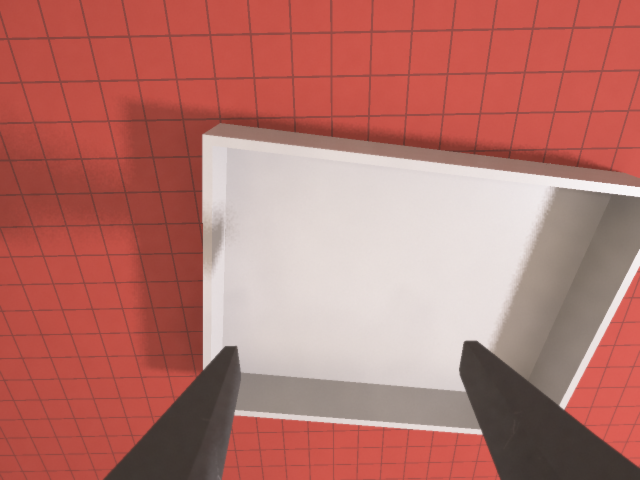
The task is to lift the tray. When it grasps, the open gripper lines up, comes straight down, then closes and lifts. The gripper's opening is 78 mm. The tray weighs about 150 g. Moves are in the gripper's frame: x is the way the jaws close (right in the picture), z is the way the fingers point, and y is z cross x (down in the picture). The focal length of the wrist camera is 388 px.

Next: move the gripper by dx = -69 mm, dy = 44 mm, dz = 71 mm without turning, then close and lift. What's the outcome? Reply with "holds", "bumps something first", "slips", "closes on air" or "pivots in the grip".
holds

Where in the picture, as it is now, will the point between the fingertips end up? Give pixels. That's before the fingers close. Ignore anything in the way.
[217, 335]

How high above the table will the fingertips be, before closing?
10 mm
